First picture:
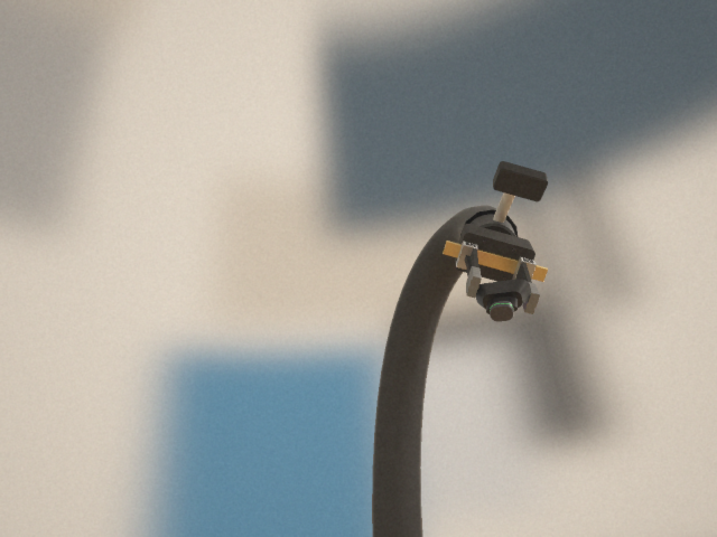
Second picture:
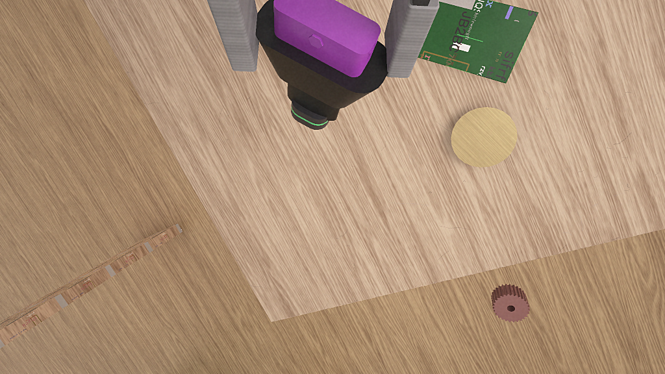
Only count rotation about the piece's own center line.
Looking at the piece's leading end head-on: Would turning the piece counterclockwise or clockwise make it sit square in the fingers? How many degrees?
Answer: clockwise, 26 deg
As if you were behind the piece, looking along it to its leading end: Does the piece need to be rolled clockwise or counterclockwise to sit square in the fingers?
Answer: counterclockwise
